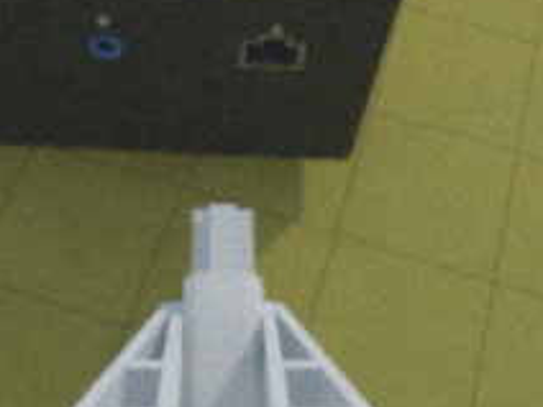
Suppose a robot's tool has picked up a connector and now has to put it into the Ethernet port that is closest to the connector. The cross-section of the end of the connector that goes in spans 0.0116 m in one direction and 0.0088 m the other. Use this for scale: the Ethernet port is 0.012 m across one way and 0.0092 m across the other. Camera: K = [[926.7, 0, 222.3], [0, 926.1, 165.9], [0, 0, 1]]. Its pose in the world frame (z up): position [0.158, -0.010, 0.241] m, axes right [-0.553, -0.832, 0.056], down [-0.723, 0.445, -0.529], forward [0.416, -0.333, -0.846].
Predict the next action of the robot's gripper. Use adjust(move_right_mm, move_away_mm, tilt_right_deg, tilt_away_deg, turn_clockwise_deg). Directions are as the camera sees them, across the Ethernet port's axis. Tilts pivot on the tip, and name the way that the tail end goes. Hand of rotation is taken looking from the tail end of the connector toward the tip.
adjust(10.2, -4.2, -1, 0, 3)

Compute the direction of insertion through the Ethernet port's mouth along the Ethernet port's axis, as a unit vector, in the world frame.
[0.82, -0.57, 0.00]

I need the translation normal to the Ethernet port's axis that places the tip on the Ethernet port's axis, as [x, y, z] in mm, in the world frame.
[-5.6, -8.1, 5.0]

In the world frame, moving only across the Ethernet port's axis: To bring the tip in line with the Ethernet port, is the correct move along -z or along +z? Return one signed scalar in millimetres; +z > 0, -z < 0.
5.0
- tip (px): (223, 217)
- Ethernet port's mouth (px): (272, 55)
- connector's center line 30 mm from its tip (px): (222, 361)
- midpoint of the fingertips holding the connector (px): (222, 315)
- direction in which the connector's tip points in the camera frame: [0.00, -0.85, 0.53]
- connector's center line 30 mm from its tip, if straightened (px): (220, 361)
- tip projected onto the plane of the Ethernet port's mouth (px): (226, 67)
